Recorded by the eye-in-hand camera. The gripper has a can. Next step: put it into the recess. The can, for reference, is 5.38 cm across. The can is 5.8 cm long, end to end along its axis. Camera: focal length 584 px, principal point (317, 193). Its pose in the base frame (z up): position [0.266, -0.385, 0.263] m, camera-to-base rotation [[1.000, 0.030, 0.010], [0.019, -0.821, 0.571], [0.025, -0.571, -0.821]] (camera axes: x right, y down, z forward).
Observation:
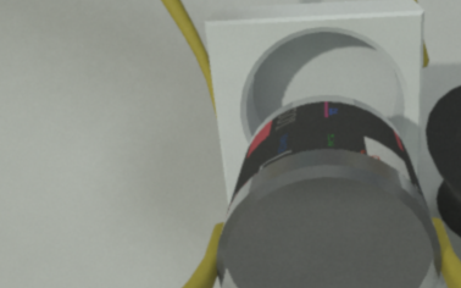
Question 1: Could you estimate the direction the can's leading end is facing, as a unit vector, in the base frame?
[0.00, 0.87, -0.49]
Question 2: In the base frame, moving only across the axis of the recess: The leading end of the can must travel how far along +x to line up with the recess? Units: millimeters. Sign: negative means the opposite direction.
-0.5
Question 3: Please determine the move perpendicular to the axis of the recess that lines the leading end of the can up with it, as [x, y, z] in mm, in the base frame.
[-0.5, 4.6, 8.2]
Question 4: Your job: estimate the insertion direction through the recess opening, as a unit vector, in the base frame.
[0.00, 0.87, -0.49]
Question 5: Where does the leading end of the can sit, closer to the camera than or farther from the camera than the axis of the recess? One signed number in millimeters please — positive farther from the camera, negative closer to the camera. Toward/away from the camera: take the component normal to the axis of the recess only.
+9.4
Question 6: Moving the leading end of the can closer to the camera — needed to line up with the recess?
Yes
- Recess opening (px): (325, 114)
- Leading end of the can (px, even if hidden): (326, 173)
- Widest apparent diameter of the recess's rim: 159 px
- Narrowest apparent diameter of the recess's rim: 152 px
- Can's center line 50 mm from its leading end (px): (328, 254)
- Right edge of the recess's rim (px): (405, 112)
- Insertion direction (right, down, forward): [0.00, -0.43, 0.90]
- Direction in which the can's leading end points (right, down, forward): [0.00, -0.43, 0.90]
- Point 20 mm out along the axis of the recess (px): (325, 132)
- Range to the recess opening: 21.8 cm
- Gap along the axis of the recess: 32.9 mm
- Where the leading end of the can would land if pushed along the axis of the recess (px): (325, 138)
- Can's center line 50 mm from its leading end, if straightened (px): (328, 254)
